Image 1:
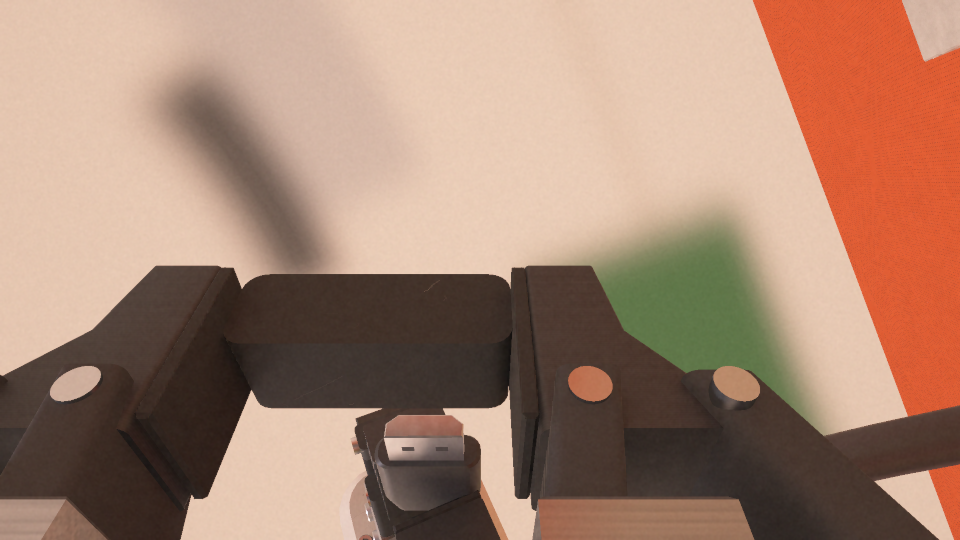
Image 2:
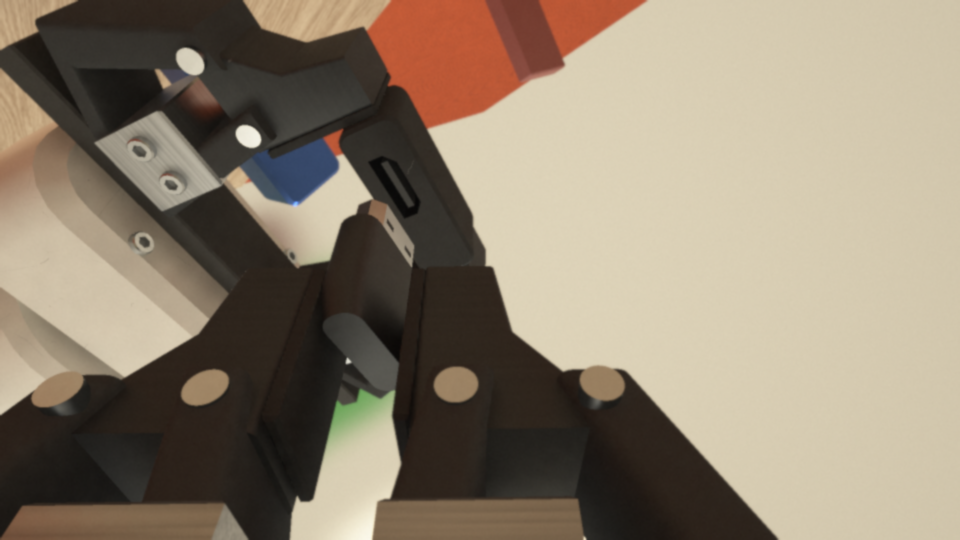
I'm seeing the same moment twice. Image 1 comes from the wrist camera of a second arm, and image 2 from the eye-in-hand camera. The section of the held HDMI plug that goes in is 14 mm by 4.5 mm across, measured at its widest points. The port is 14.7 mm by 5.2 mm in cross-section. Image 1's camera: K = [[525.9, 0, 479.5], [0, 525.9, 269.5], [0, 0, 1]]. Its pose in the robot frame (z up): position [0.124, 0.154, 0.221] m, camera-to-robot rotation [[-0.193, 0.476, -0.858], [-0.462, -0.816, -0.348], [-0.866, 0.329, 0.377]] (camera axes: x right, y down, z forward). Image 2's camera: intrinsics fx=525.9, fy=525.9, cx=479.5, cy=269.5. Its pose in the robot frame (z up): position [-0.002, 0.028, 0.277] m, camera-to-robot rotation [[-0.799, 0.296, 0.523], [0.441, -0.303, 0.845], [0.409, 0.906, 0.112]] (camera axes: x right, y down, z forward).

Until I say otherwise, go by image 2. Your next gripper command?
It's lined up and straight, so slide it straight in.
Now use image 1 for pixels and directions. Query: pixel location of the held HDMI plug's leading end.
(424, 425)
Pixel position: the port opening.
(418, 376)
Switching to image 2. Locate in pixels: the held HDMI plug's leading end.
(390, 229)
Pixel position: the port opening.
(397, 186)
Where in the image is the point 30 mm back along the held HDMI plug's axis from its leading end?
(368, 354)
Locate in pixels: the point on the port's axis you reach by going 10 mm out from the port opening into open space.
(392, 214)
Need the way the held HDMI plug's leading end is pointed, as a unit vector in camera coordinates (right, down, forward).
[-0.03, -0.63, 0.78]
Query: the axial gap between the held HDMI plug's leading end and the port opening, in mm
14.7 mm
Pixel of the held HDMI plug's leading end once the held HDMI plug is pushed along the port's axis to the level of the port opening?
(398, 187)
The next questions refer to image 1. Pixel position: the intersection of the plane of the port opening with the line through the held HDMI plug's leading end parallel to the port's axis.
(417, 376)
